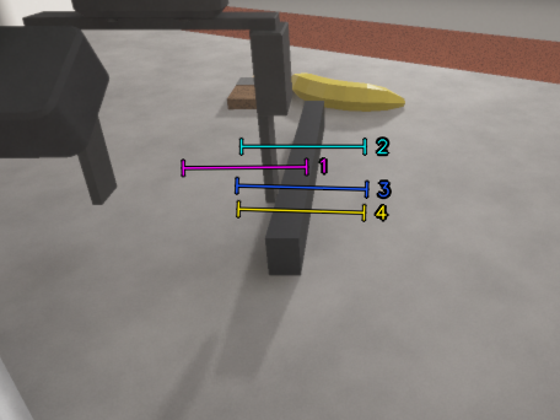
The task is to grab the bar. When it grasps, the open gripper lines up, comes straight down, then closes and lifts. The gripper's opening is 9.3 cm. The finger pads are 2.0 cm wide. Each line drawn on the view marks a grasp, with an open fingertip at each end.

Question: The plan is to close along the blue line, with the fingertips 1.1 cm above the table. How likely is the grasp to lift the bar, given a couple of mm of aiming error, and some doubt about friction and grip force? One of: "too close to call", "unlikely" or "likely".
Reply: likely
